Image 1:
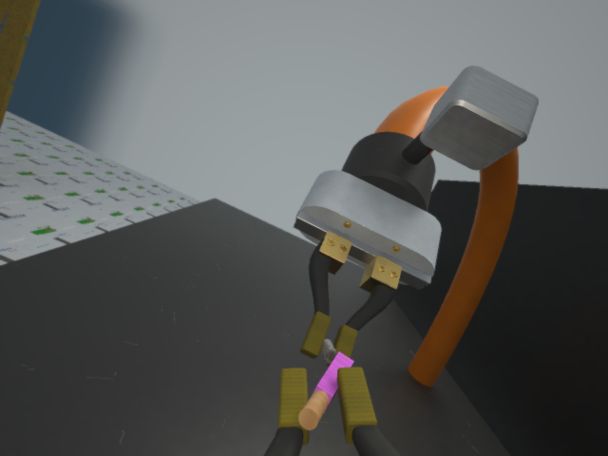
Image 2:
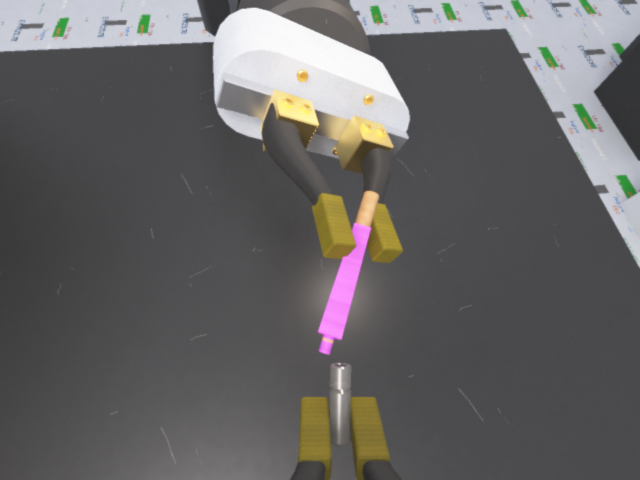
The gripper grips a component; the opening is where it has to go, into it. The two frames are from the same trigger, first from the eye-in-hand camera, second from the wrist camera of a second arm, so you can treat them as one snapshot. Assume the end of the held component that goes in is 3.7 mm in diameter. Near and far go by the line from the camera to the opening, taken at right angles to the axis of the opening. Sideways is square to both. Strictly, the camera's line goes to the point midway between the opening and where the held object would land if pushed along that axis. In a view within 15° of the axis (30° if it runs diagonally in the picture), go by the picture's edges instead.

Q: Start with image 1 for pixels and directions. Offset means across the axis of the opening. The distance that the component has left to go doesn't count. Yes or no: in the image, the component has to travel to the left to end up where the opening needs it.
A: Yes
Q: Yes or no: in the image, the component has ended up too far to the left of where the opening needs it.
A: No
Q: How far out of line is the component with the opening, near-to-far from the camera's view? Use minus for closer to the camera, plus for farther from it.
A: +3 mm
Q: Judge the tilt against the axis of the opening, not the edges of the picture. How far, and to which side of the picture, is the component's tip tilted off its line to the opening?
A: 17.2° to the right
